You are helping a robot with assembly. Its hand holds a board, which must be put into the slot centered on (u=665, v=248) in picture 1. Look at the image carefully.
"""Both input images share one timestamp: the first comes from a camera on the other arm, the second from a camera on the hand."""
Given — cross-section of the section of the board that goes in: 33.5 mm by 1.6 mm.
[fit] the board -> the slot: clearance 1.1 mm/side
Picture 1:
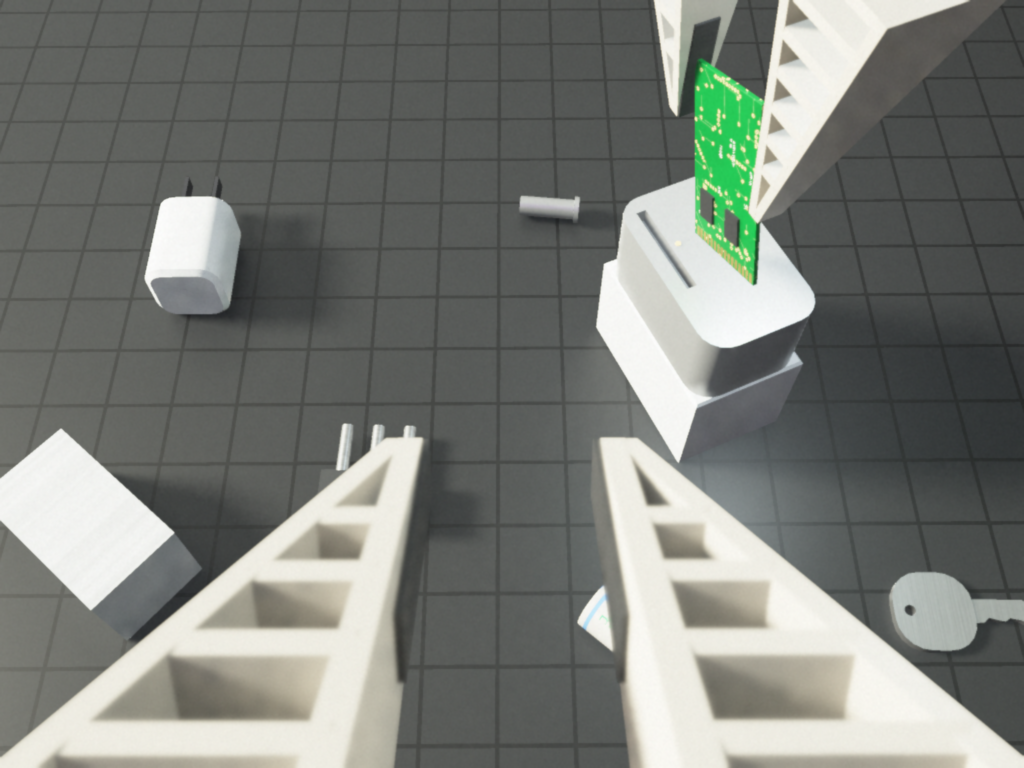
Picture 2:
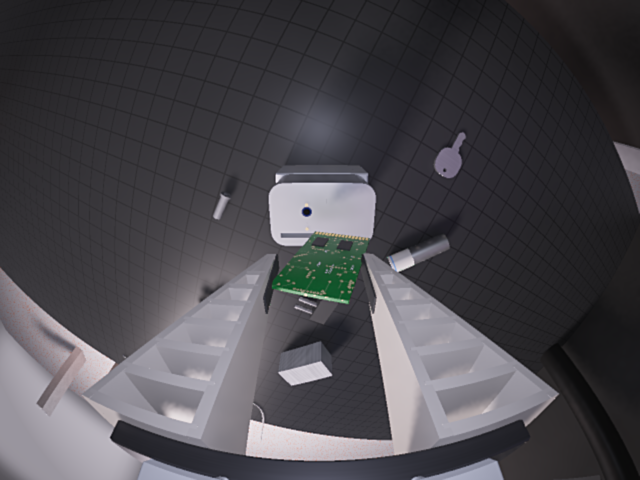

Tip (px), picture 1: [725, 258]
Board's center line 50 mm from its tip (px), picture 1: [728, 114]
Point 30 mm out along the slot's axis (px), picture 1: [678, 188]
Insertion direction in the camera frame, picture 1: [0.00, 0.51, 0.86]
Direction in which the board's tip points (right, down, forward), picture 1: [0.13, 0.72, 0.68]
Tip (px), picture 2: [341, 235]
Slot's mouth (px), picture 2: [307, 235]
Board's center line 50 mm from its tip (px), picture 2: [315, 280]
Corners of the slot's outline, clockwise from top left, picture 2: [280, 232], [334, 232], [334, 238], [280, 238]
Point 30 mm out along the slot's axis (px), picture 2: [304, 257]
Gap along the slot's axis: 16 mm
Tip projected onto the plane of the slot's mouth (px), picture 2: [339, 225]
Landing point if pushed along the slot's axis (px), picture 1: [716, 288]
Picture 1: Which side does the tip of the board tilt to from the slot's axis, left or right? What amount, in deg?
Right, 11 degrees
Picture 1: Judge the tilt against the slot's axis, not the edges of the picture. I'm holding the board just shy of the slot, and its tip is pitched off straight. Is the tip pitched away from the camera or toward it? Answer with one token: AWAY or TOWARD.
TOWARD
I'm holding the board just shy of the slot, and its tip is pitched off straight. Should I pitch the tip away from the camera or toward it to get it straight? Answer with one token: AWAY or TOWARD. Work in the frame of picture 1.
AWAY
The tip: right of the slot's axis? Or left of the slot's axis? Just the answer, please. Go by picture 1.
Right
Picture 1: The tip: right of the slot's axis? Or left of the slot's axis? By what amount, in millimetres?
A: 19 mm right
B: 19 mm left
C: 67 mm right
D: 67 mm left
A
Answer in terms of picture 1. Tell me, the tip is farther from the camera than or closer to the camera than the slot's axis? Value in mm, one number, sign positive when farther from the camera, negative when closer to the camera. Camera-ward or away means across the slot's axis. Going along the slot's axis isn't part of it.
-12
